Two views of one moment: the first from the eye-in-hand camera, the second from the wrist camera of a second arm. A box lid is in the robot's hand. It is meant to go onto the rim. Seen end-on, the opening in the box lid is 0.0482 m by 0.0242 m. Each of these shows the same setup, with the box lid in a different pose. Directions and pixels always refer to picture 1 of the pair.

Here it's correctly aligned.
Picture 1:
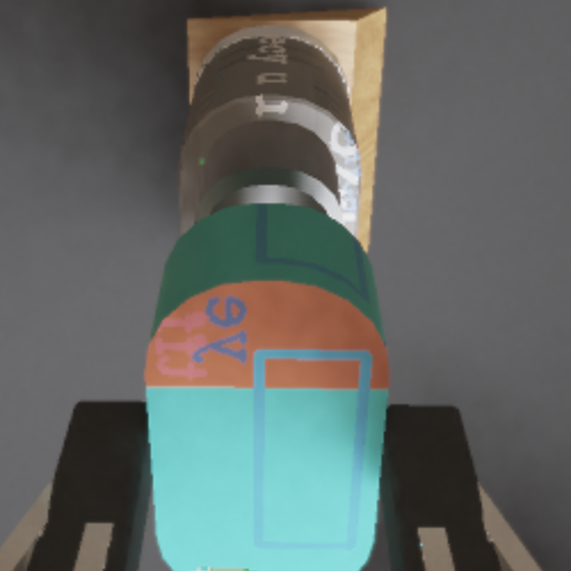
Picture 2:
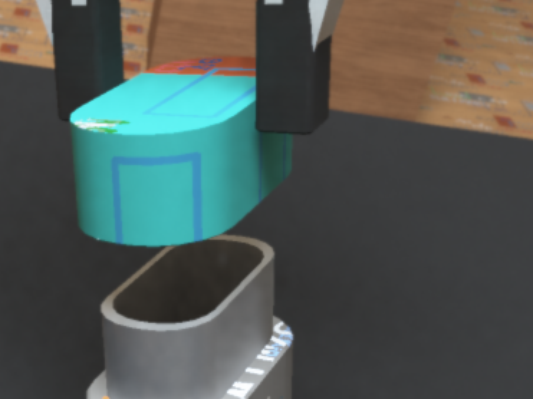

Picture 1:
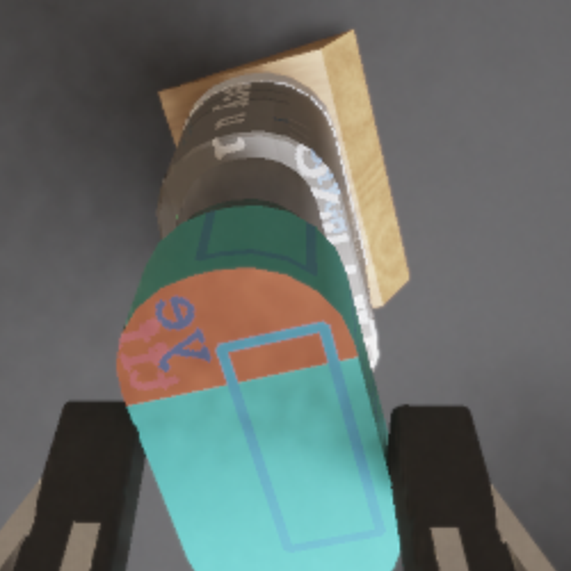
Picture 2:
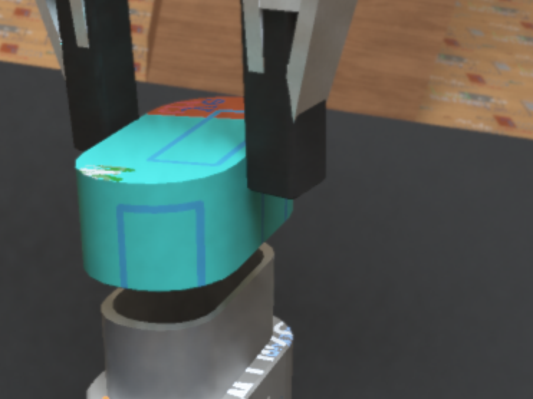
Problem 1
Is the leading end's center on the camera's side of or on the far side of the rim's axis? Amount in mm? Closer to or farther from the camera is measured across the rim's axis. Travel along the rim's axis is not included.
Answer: Far side, 0.2 mm
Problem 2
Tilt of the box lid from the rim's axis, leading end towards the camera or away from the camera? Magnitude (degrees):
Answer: 0 degrees
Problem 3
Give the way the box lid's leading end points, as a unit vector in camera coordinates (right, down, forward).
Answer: [0.03, -0.44, 0.90]

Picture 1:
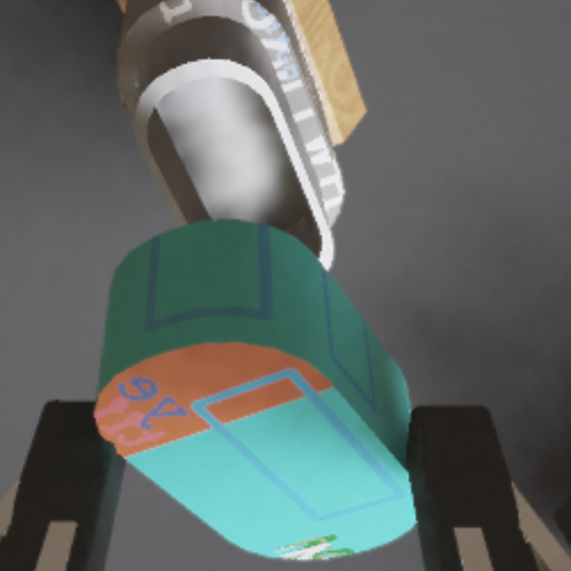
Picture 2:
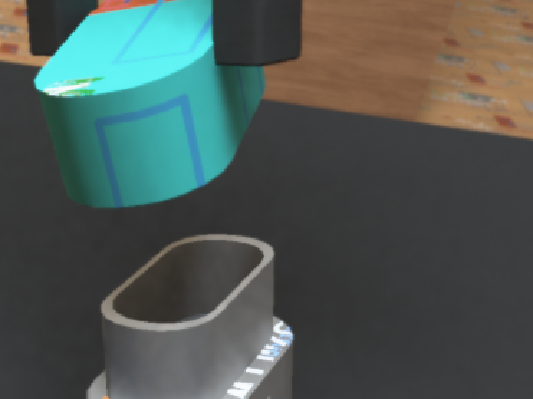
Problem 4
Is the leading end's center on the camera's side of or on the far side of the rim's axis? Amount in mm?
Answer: Far side, 7.2 mm
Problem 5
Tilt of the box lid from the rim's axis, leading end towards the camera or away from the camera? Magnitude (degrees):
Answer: Towards, 11 degrees
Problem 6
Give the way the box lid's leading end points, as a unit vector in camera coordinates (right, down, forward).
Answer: [-0.03, -0.73, 0.68]

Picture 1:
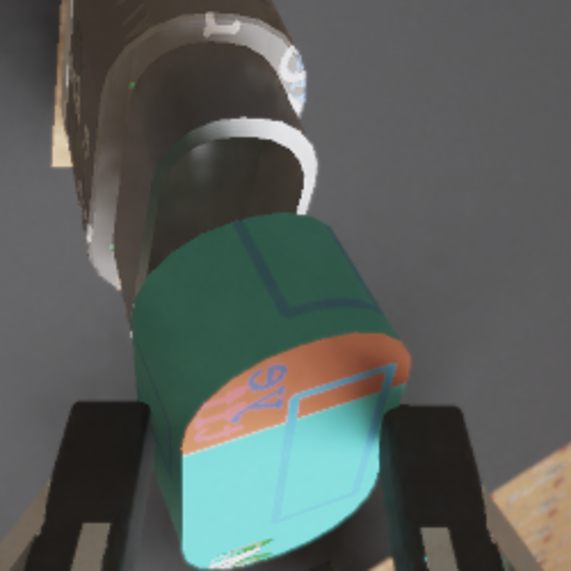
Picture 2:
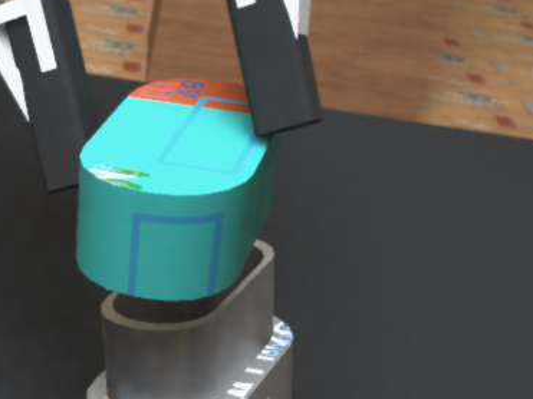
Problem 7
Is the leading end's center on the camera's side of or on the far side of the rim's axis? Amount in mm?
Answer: Far side, 6.1 mm
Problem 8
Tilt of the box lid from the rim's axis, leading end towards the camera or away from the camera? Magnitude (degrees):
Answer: Towards, 6 degrees
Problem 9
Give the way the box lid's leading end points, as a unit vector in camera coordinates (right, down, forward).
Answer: [-0.38, -0.72, 0.58]

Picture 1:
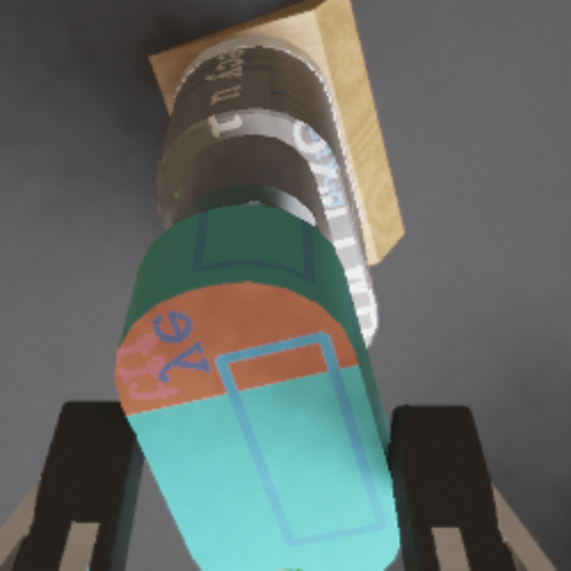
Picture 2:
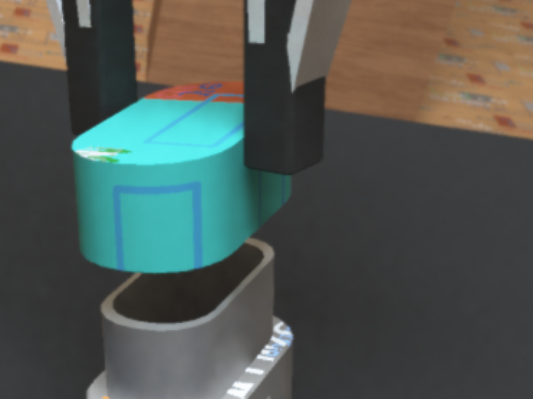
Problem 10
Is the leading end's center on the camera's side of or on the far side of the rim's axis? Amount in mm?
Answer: Camera's side, 0.1 mm
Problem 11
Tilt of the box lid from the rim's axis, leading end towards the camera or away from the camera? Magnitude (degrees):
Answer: 0 degrees
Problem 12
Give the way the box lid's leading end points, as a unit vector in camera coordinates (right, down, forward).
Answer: [0.01, -0.52, 0.85]

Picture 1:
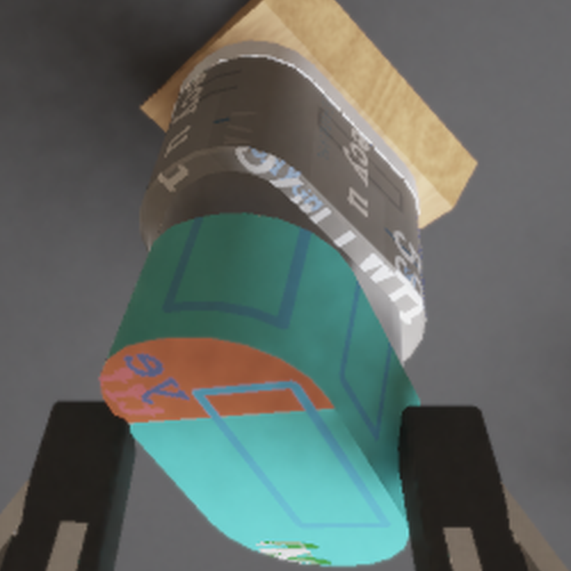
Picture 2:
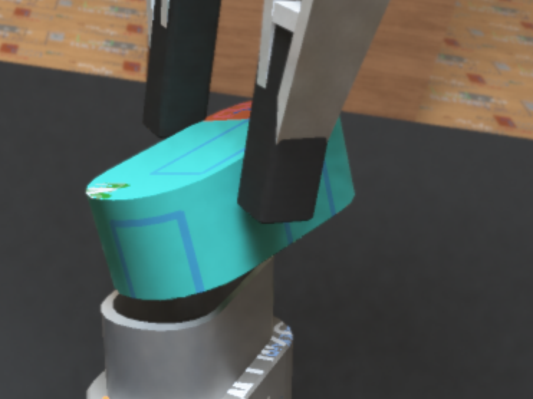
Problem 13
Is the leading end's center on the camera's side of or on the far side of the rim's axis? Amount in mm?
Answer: Camera's side, 8.3 mm
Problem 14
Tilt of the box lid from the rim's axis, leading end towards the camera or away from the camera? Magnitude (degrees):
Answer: Towards, 11 degrees
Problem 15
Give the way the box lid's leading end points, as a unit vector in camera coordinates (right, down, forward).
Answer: [0.21, -0.74, 0.64]
